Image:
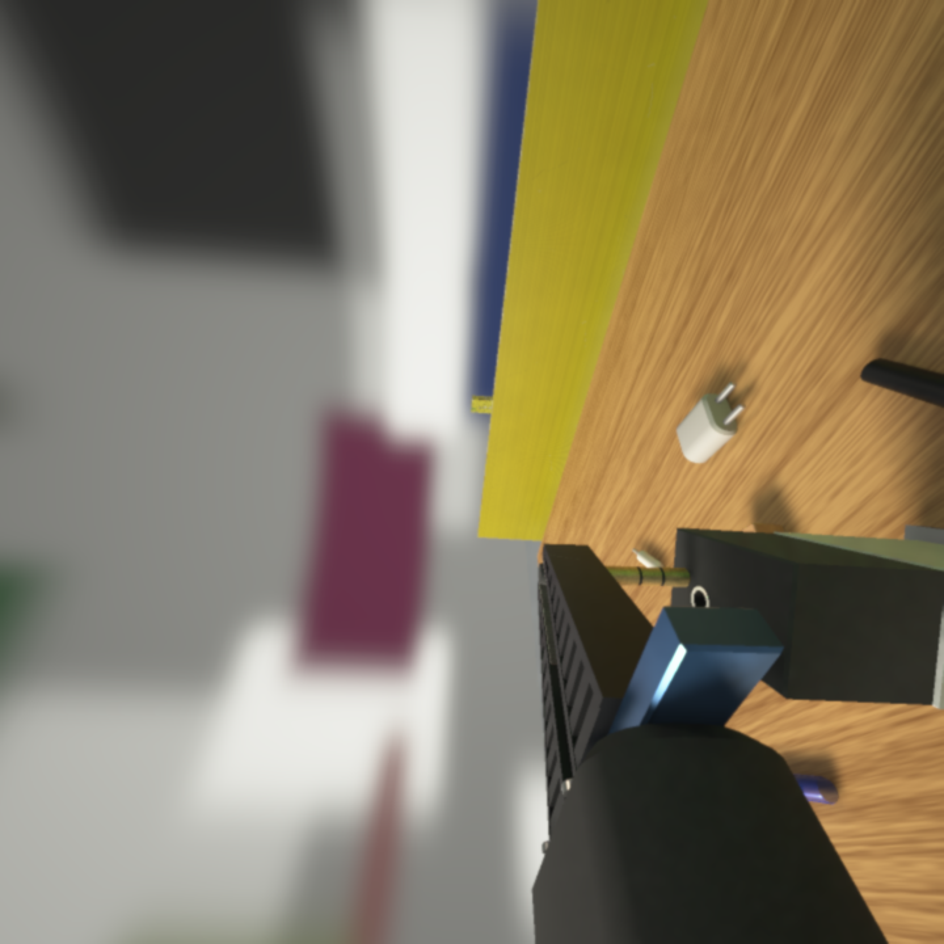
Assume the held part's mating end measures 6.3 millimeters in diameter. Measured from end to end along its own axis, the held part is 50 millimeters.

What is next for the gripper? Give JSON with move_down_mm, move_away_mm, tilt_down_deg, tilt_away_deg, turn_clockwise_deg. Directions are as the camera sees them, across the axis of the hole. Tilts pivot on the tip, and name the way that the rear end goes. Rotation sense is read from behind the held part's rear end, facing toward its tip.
{"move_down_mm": 7.4, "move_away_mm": -3.9, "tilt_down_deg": -1, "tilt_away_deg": -3, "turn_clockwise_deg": 0}
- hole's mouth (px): (699, 600)
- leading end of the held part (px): (687, 577)
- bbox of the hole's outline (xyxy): [693, 589, 706, 611]
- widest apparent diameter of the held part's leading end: 14 px
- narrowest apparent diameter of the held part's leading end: 7 px
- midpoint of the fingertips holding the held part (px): (561, 567)
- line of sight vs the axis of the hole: 57°
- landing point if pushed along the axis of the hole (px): (690, 577)
